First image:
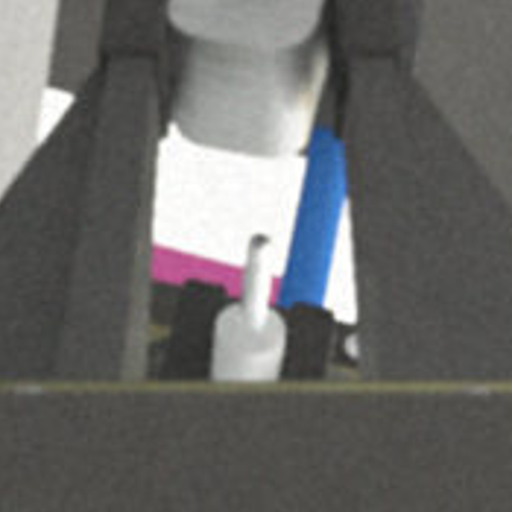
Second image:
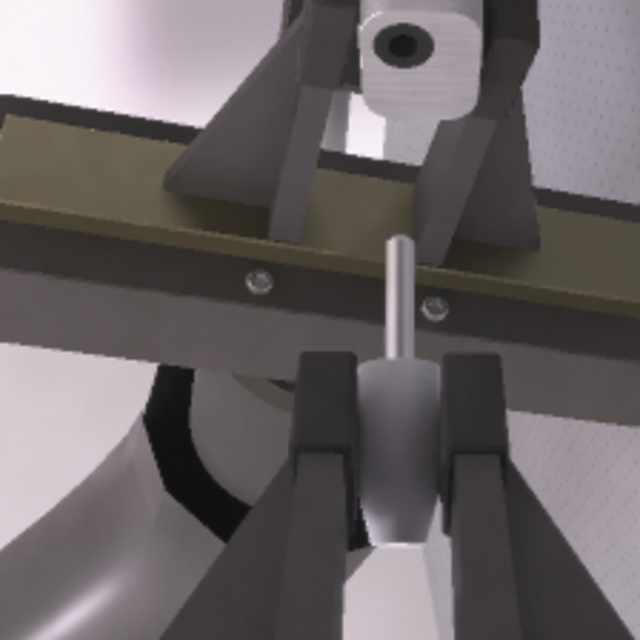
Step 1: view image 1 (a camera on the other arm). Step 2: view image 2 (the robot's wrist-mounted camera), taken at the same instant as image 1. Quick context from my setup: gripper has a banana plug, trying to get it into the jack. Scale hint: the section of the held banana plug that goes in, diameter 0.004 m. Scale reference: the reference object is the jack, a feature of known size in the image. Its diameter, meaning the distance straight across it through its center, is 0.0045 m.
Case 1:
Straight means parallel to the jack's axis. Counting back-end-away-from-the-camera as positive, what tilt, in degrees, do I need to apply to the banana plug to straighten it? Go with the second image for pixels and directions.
-14 degrees
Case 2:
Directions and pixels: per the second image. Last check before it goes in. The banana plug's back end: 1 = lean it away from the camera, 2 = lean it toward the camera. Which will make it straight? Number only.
2
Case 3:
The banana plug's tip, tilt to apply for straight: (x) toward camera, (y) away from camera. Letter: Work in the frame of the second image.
y
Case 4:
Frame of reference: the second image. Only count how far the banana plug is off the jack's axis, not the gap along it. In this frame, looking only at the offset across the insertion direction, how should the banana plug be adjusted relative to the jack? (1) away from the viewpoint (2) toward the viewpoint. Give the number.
2
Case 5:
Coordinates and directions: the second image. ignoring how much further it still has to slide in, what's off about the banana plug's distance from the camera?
it's too far
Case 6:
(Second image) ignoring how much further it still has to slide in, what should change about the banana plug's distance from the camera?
make it closer
